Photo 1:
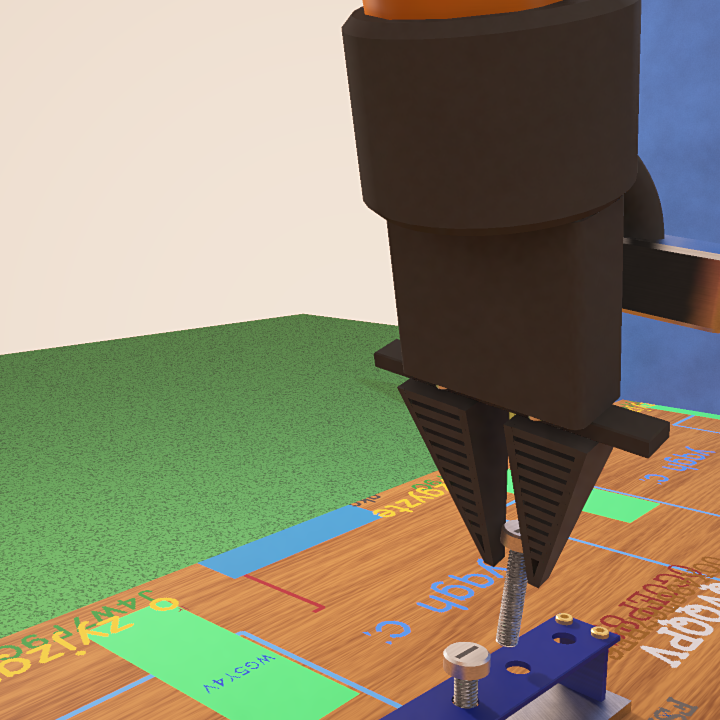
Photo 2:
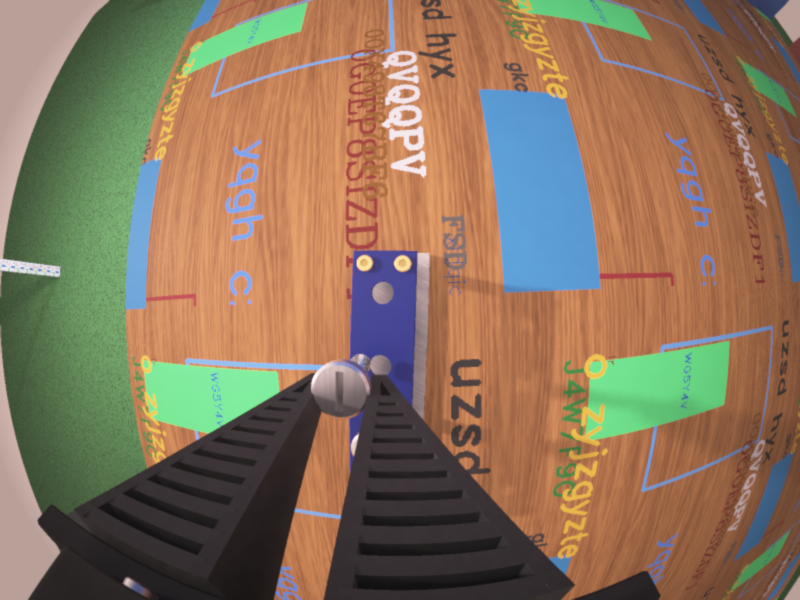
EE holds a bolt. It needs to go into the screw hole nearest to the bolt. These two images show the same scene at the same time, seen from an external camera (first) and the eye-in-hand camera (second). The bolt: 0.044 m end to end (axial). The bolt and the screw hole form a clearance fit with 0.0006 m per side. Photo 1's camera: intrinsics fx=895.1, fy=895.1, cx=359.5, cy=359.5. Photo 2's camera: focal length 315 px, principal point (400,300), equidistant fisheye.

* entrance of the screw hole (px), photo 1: (518,667)
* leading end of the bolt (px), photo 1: (506,641)
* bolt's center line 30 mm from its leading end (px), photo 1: (518,565)
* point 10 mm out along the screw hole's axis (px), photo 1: (519,640)
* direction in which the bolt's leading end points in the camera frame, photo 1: [-0.10, 0.96, 0.26]
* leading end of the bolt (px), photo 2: (360,363)
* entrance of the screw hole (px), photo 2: (380,366)
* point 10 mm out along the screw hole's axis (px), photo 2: (375,370)
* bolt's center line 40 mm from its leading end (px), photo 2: (342,388)
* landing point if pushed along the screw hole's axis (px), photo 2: (364,361)
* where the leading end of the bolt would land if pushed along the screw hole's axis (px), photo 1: (505,658)
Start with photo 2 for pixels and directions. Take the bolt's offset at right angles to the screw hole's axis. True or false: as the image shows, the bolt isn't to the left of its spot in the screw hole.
False
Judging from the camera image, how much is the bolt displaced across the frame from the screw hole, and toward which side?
6 mm toward the left
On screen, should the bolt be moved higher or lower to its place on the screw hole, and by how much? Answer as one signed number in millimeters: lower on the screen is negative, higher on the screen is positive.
-2 mm
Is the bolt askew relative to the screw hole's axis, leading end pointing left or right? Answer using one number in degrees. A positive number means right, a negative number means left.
-7
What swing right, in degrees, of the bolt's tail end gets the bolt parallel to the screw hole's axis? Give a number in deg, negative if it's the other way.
-7
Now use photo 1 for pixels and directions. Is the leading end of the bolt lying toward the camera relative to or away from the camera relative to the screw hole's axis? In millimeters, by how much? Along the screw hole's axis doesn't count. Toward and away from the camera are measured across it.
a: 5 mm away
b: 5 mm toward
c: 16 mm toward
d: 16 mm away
a
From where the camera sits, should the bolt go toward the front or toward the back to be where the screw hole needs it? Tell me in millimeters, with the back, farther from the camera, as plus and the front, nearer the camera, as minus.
-5 mm
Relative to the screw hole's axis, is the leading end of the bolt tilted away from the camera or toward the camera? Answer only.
away
